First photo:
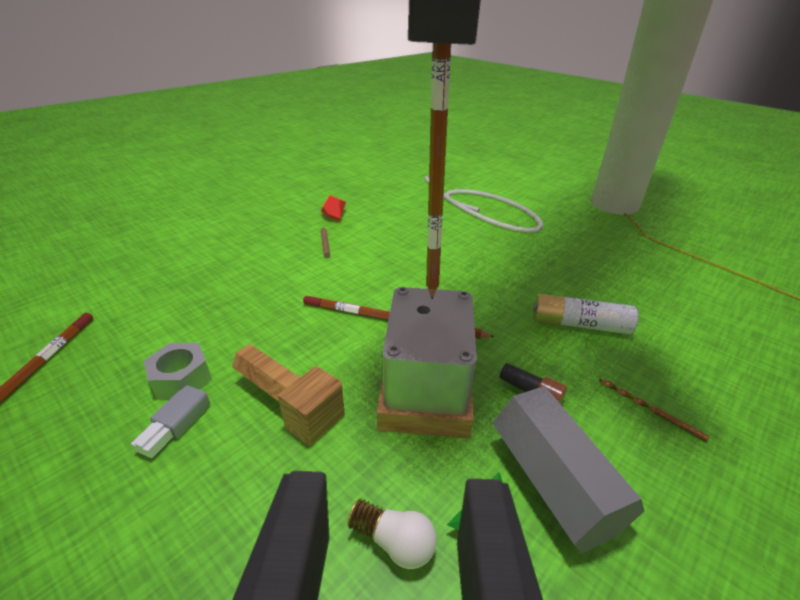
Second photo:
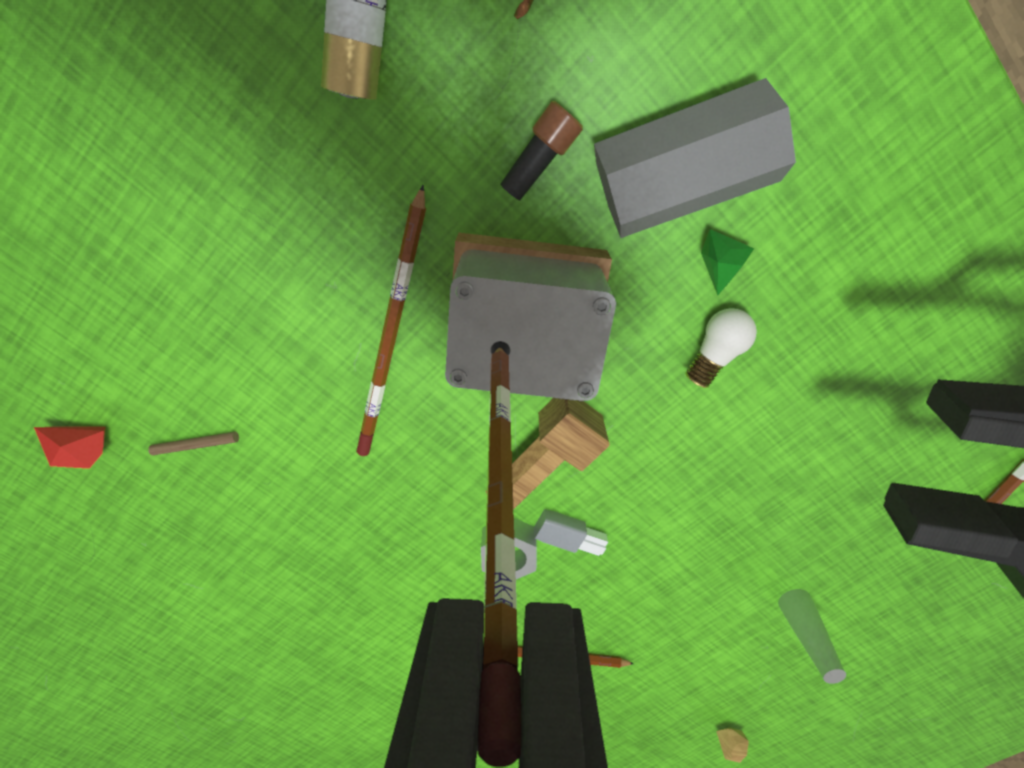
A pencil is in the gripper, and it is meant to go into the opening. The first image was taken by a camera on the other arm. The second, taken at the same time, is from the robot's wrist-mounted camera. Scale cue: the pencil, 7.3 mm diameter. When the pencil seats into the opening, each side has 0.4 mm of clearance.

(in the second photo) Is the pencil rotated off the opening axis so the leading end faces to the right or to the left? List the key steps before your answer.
Leading end at x=499, y=348
50 mm back along its center line: x=499, y=419
If it were straight, that would be at x=494, y=414
The difference has a component of 5.5 px to the right
At about 3.25 px/mm, that's 5.5 / 3.25 = 1.7 mm
Its tail end leans asin(1.7 / 50) = 2° that way, so its leading end points to the left
Final answer: left
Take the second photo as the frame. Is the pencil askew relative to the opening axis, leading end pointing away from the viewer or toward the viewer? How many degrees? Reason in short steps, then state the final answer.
Leading end at x=499, y=348
50 mm back along its center line: x=499, y=419
If it were straight, that would be at x=494, y=414
The difference has a component of 4.2 px away from the viewer
At about 2.78 px/mm, that's 4.2 / 2.78 = 1.5 mm
Its tail end leans asin(1.5 / 50) = 2° that way, so its leading end points toward the viewer
Final answer: toward, 2°
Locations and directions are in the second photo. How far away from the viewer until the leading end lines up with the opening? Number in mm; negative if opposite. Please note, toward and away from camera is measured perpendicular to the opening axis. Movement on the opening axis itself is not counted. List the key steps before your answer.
The second photo: leading end at x=499, y=348, opening at x=500, y=350
The first photo: leading end at x=432, y=299, opening at x=423, y=309
Let g be the gap along the axis, d the offset away from the second photo's camera, and s the offset to the right in the second photo
s ≈ -0.4 mm
In the second photo it looks -0.8 mm out along the axis: 0.42 g + 0.91 d = -0.8
In the first photo it looks 6.4 mm out along the axis: 0.79 g - 0.01 d - 0.61 s = 6.4
Solving: g = 7.7 mm, d = -4.4 mm
Final answer: 4.4
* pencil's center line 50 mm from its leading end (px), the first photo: x=435, y=220
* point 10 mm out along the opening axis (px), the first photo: x=424, y=295
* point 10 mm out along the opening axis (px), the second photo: x=499, y=361
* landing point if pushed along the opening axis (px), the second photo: x=500, y=340
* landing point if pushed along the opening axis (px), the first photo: x=431, y=309
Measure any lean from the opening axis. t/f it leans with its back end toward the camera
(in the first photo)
true
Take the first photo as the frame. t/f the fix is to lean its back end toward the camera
false
